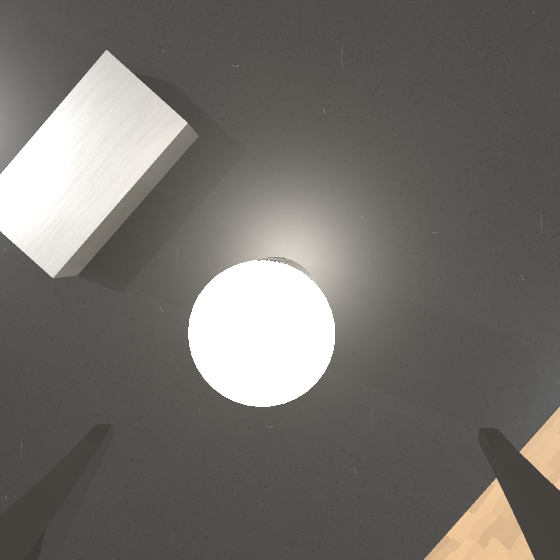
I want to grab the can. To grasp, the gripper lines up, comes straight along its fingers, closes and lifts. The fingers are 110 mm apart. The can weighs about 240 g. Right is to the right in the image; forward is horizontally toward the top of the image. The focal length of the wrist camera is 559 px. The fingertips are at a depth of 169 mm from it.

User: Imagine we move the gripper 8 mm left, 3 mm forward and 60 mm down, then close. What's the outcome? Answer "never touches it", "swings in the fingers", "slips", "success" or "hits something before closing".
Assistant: slips

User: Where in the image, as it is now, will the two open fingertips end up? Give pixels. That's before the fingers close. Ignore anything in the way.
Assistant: (142, 375) and (410, 378)

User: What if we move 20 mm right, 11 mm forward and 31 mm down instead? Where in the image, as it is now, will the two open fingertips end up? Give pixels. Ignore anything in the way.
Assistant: (196, 373) and (508, 375)

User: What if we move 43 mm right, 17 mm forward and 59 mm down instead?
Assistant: (265, 343) and (538, 345)

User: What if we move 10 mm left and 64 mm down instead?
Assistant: (139, 380) and (403, 382)
